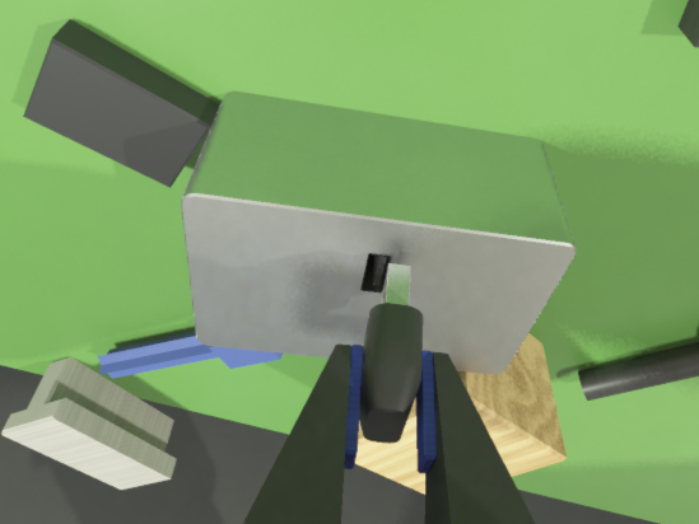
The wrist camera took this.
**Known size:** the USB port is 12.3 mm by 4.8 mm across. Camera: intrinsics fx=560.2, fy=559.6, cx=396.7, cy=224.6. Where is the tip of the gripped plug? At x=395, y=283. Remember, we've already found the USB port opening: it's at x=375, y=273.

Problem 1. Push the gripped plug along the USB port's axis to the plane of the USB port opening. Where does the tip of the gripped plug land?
x=395, y=268

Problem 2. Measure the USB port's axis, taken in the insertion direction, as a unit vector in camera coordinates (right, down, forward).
[0.00, -0.70, 0.71]

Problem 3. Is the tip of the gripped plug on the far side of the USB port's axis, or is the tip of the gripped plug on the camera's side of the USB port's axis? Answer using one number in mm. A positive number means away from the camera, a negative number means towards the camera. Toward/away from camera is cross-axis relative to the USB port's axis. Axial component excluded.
-1.9

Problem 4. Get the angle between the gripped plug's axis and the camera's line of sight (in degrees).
50°

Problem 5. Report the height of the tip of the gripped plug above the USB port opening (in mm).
4.0 mm

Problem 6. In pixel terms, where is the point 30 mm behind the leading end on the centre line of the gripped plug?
x=385, y=422

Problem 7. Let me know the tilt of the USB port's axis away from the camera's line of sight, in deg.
50°

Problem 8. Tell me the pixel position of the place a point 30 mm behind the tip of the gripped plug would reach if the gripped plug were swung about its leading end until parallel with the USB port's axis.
x=395, y=423

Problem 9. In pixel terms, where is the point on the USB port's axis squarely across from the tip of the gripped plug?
x=375, y=288
